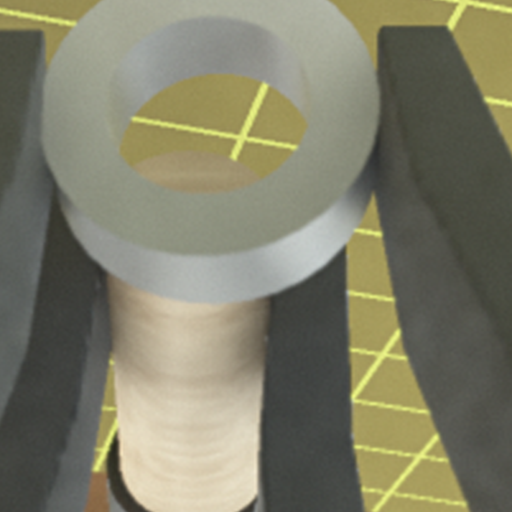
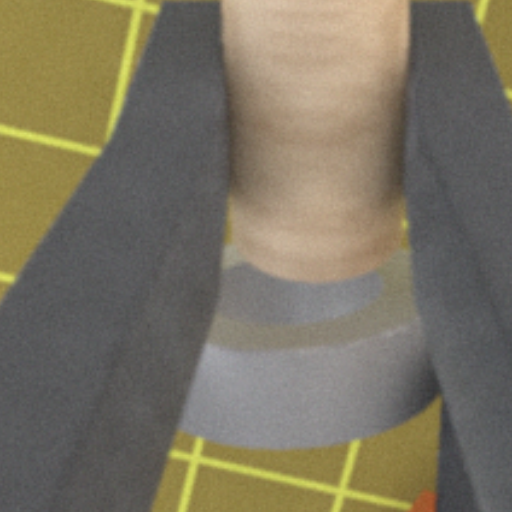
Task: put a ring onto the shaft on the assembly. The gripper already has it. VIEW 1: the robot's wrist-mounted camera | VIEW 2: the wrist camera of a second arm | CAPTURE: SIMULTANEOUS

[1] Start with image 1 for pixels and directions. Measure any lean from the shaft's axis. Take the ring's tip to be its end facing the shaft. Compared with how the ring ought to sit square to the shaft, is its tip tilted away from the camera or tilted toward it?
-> Away from the camera

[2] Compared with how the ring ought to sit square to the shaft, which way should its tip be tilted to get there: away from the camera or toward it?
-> Toward it

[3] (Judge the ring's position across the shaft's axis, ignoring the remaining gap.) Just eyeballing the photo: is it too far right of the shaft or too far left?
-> It's too far right.

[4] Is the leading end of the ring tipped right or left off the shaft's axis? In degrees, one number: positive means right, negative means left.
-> 4.1

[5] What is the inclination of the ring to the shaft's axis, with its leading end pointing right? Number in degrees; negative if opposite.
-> 4.1
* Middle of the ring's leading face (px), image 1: (215, 156)
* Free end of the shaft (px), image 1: (188, 212)
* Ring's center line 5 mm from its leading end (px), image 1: (212, 130)
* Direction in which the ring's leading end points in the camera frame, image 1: [0.09, 0.52, 0.85]
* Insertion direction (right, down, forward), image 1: [0.02, 0.73, 0.69]
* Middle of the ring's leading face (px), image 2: (291, 287)
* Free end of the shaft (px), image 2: (317, 230)
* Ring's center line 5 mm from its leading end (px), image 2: (294, 333)
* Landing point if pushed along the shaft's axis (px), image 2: (290, 227)
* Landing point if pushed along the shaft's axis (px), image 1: (216, 210)

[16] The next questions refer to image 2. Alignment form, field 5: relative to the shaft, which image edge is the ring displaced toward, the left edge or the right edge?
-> Left edge
